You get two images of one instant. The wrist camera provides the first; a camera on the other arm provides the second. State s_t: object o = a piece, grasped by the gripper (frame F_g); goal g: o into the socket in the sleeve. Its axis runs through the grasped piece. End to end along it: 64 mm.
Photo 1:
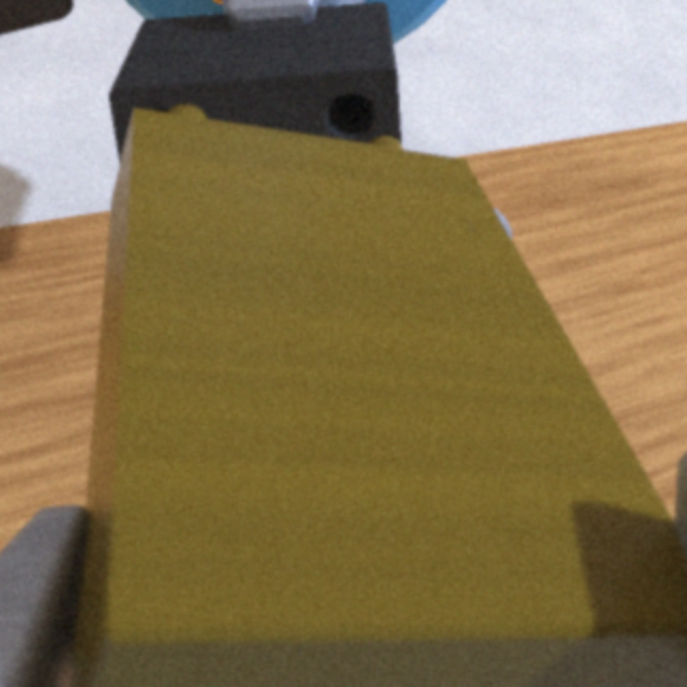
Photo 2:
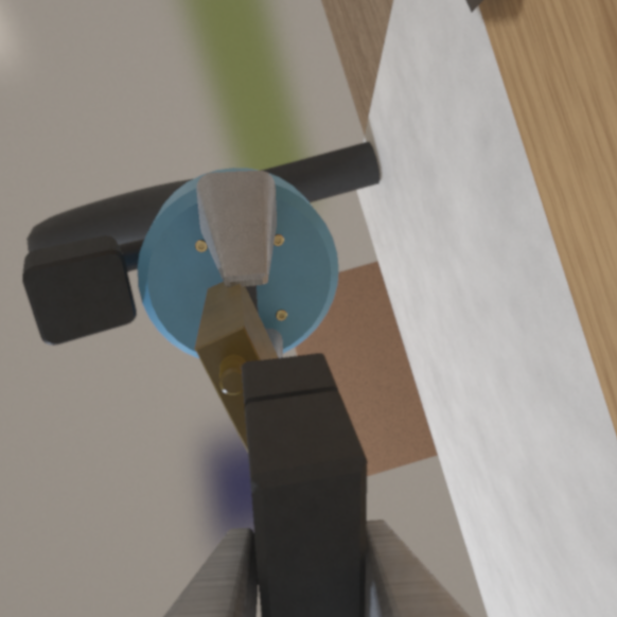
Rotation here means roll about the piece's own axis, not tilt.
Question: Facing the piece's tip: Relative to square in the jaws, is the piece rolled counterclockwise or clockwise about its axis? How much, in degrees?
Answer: Counterclockwise, 20°
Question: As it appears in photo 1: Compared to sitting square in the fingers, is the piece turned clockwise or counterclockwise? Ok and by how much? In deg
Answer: Clockwise, 20°
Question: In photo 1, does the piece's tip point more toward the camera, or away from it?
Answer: Away
